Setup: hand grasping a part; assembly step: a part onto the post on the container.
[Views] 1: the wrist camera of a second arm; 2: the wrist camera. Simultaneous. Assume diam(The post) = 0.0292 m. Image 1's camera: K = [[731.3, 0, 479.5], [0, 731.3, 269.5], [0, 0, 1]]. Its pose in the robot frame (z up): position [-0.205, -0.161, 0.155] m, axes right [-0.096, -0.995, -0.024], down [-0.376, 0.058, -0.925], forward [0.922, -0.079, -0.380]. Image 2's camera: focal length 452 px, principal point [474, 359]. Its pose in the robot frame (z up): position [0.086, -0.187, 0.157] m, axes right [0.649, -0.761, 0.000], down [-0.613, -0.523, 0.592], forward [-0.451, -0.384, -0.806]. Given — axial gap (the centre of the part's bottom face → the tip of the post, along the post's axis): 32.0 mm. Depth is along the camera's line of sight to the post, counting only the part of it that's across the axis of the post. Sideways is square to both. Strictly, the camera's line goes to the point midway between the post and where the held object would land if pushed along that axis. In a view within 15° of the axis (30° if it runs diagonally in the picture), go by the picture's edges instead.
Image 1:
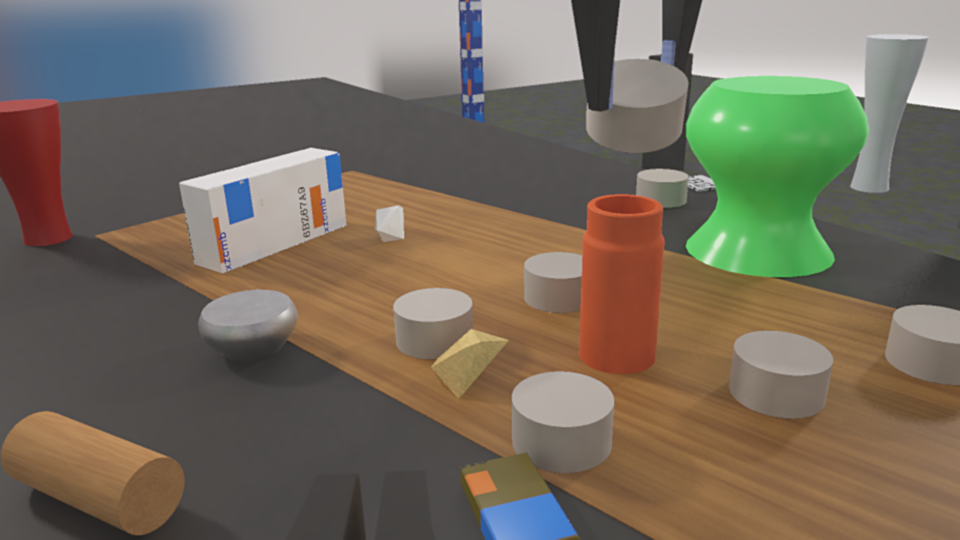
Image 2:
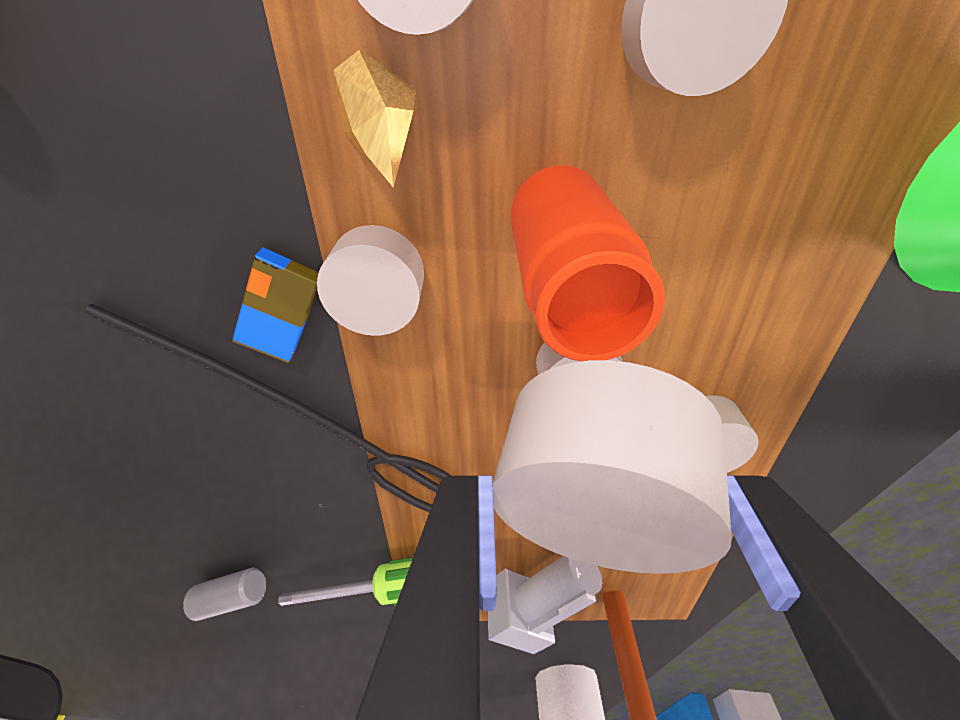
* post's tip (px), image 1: [625, 204]
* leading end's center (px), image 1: [633, 126]
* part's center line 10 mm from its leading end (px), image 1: [635, 102]
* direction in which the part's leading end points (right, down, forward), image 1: [0.07, 0.73, 0.68]
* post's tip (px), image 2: [600, 312]
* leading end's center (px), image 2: [611, 426]
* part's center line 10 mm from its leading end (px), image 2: [606, 476]
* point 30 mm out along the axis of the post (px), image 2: [638, 399]
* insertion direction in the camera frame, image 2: [0.00, -0.59, 0.81]
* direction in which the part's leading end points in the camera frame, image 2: [0.28, -0.72, 0.63]
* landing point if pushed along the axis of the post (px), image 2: [578, 329]
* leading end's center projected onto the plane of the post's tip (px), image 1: [629, 209]
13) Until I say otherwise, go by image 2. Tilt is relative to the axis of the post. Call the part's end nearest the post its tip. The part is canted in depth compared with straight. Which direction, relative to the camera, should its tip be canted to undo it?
Away from the camera
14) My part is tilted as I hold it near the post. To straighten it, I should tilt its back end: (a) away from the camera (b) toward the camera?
b
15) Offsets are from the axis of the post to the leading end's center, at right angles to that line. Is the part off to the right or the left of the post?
It's off to the left.
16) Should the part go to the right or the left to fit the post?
It should go to the right.
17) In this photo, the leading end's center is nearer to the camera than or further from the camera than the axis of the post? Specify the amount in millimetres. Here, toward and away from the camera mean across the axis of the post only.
2.3 mm further
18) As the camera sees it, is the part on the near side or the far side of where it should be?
the far side
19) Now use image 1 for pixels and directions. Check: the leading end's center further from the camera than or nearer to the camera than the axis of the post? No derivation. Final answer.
nearer
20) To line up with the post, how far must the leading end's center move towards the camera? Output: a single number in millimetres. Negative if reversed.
-6.2
